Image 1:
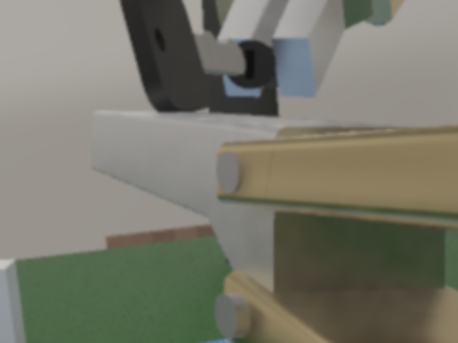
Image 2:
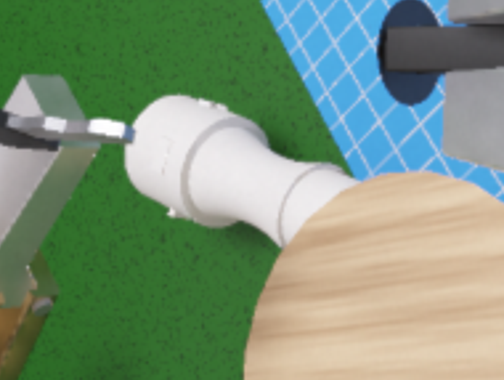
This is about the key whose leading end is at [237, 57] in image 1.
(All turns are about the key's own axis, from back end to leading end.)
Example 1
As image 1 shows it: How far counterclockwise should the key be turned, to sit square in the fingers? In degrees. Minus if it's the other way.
-17
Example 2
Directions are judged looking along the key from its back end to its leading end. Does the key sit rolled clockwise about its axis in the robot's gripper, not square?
no
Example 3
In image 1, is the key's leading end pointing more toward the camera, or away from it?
away
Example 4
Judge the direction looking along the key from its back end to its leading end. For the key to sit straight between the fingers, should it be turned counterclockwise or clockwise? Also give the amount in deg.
clockwise, 17°
